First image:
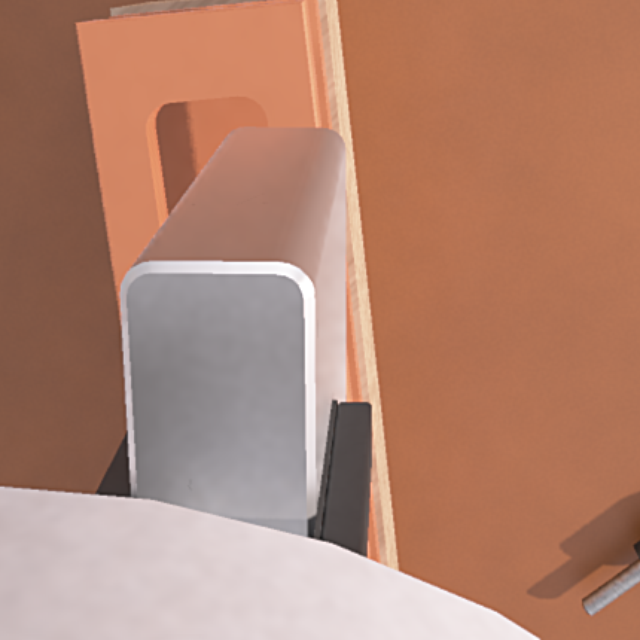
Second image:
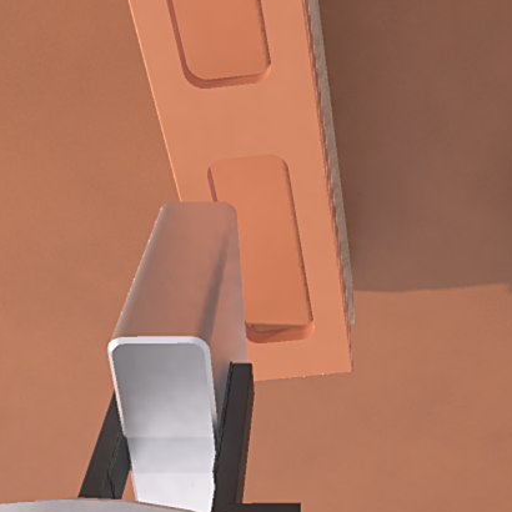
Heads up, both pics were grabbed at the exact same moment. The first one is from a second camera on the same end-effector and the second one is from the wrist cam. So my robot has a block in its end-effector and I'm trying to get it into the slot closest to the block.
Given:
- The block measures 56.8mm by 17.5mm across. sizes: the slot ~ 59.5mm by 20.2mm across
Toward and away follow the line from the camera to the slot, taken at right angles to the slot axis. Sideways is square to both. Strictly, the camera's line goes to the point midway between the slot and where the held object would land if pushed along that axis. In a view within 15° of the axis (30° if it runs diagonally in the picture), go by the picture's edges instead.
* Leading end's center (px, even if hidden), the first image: (287, 311)
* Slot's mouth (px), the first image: (226, 272)
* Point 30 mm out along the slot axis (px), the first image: (185, 344)
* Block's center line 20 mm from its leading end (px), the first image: (269, 378)
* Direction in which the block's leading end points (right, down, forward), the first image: [0.00, -0.21, 0.98]
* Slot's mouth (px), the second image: (264, 256)
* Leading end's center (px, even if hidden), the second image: (208, 303)
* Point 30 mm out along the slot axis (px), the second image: (257, 330)
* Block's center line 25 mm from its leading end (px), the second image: (193, 369)
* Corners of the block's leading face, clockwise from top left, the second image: (162, 203), (232, 202), (247, 390), (186, 391)
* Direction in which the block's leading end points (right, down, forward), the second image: [-0.02, -0.51, 0.86]
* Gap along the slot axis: 18.9 mm
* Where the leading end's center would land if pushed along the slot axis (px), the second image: (216, 259)
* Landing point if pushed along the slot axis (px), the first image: (301, 269)
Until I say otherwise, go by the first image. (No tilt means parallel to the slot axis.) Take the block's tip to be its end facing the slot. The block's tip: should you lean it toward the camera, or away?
away
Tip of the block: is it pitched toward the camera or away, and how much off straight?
Toward, 3.2°
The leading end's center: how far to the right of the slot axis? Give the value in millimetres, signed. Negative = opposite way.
11.4
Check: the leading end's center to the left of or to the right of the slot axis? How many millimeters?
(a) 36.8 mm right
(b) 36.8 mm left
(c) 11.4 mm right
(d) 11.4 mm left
c
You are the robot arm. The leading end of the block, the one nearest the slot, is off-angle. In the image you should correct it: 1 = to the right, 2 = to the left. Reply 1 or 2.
1
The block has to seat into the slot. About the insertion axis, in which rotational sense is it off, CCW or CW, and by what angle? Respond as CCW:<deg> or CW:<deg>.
CW:6.3
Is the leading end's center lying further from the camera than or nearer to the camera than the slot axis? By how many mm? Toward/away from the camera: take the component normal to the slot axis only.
5.8 mm nearer
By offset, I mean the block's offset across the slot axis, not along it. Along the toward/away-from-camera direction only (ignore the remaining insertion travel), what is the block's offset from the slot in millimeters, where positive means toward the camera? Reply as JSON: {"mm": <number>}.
{"mm": 5.8}
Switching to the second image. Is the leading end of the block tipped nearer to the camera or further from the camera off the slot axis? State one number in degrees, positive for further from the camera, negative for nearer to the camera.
3.5
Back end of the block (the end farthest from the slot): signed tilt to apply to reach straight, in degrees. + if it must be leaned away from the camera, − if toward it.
3.5°
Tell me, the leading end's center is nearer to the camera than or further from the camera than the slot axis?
Further
